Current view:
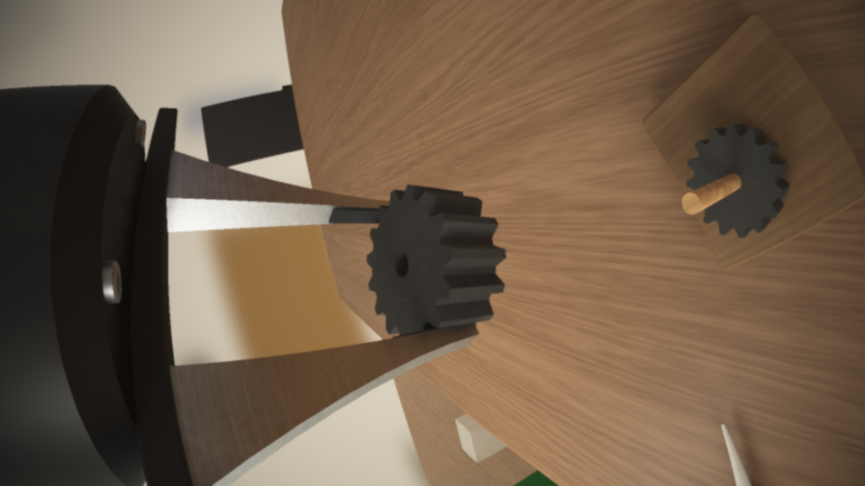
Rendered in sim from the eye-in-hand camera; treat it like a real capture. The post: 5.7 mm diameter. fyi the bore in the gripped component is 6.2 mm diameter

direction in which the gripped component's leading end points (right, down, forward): [0.81, 0.02, 0.58]
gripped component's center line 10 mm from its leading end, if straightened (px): (419, 275)
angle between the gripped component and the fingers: 3.7°
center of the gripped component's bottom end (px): (452, 264)
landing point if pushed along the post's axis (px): (574, 222)
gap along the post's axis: 48 mm
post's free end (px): (691, 203)
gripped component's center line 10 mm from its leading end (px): (421, 264)
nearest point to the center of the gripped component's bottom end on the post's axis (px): (573, 258)

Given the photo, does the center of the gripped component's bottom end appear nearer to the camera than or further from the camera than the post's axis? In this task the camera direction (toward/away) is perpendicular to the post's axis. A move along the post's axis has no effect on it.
further

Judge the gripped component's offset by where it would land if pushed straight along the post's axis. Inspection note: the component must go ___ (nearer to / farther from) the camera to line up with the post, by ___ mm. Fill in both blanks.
Nearer to, 44 mm

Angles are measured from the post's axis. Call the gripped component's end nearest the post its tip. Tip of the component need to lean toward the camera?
Yes

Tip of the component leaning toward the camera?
No
